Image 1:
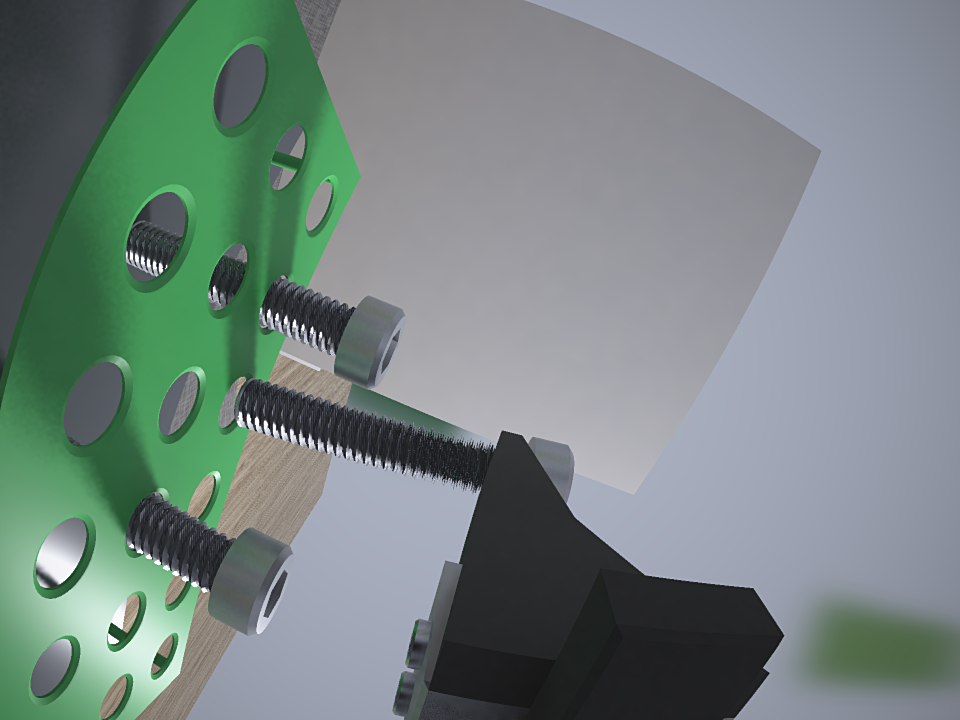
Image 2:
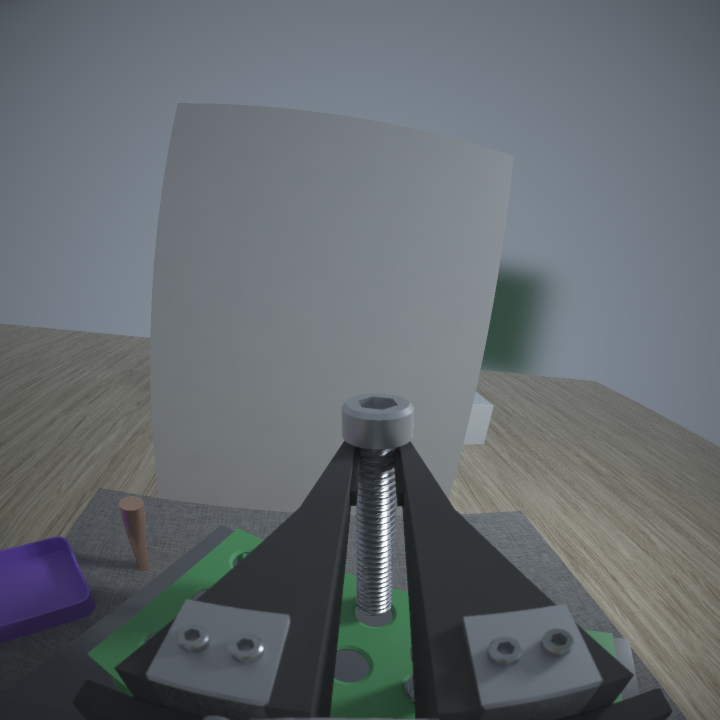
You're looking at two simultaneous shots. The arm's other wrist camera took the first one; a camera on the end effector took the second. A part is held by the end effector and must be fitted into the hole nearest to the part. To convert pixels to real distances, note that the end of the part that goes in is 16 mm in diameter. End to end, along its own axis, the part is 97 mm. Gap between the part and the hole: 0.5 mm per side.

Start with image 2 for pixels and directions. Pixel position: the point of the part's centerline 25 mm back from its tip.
x=375, y=565
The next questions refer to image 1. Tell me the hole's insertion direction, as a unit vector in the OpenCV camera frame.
[-0.92, -0.38, -0.03]
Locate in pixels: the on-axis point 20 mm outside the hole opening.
x=293, y=432
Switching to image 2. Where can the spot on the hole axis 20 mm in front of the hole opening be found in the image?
x=381, y=582
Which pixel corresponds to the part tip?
x=374, y=604
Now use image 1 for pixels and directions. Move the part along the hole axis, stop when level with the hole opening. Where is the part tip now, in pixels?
x=242, y=399
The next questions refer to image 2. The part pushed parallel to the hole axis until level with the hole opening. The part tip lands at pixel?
x=373, y=606
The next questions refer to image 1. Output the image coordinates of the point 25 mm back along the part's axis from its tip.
x=320, y=424
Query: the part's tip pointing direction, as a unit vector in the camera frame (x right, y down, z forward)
[-0.97, -0.25, -0.01]
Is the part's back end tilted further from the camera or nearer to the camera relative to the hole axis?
Nearer
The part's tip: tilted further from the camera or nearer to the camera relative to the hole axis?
Further
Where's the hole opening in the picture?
x=236, y=404
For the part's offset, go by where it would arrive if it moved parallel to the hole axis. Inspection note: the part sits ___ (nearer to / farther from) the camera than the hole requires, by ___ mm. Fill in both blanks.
Farther from, 3 mm
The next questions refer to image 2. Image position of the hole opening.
x=374, y=611
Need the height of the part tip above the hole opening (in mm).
1 mm
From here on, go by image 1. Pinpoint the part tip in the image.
x=245, y=401
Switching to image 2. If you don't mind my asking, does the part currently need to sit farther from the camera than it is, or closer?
closer
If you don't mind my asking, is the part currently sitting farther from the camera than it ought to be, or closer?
farther
